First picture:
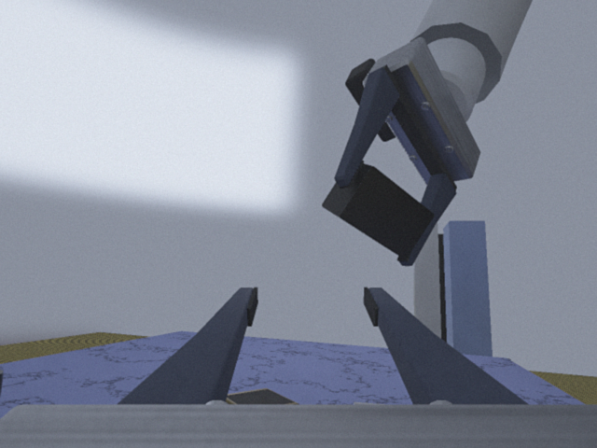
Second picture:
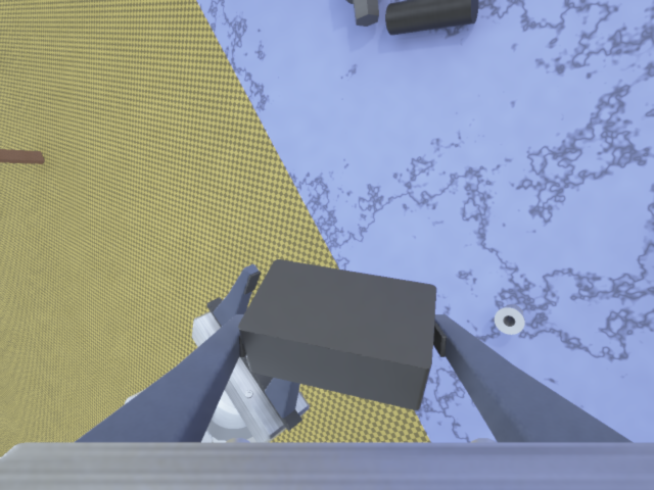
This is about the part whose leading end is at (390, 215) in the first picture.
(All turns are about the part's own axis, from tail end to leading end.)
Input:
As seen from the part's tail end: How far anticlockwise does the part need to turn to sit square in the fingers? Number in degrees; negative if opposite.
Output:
15
